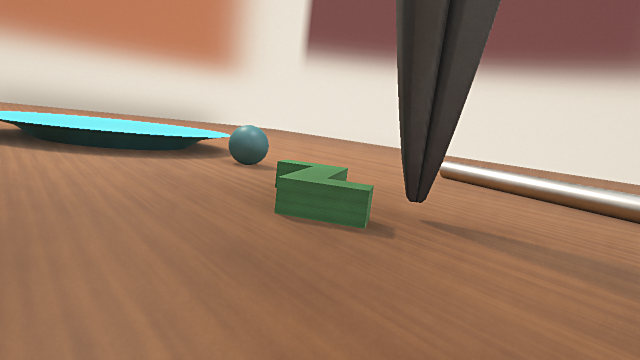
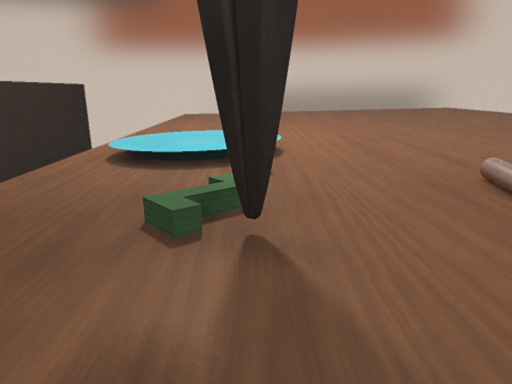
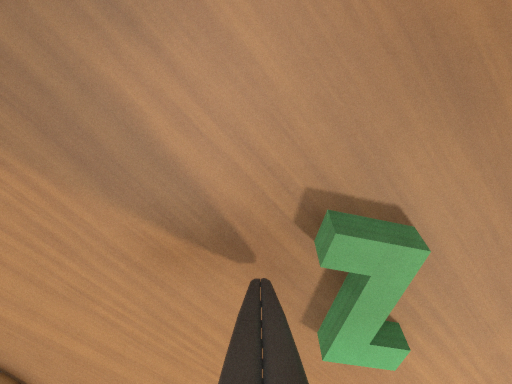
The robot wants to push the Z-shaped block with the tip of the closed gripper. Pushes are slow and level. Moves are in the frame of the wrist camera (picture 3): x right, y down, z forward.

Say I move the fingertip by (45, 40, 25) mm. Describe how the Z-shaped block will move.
It slides, and turns counterclockwise by about 20° (seen from above).
